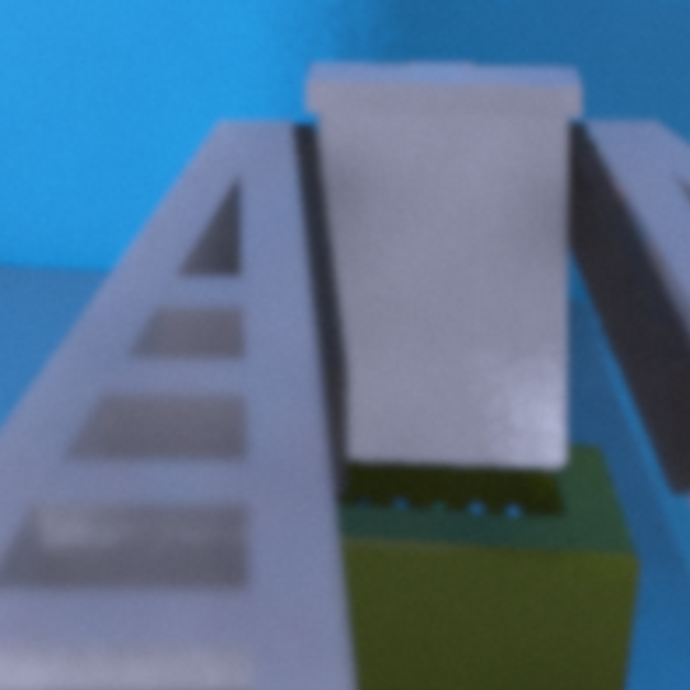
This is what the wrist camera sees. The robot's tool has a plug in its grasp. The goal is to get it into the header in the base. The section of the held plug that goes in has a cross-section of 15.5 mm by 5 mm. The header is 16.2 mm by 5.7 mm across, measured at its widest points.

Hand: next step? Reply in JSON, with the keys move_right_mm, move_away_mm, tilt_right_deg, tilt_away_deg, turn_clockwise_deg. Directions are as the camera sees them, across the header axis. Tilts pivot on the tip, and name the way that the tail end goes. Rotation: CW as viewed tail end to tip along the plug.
{"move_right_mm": 0.2, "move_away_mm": 3.7, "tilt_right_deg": 5, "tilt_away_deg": -8, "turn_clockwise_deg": -6}
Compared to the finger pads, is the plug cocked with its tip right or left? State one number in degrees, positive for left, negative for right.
0
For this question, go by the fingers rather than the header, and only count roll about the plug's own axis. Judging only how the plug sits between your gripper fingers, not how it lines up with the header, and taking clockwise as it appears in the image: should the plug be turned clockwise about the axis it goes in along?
No
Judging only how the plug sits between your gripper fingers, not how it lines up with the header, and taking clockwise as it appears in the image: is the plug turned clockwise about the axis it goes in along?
Yes
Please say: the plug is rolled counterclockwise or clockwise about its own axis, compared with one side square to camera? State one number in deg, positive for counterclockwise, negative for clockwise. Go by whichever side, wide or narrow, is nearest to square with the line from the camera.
1
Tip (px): (440, 448)
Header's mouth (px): (440, 486)
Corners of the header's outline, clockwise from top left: (318, 456), (554, 470), (568, 518), (322, 504)
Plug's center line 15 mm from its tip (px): (442, 220)
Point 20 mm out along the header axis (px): (467, 209)
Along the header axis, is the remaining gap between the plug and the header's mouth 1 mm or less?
No
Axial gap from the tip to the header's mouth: 5.0 mm
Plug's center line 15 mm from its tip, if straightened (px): (461, 233)
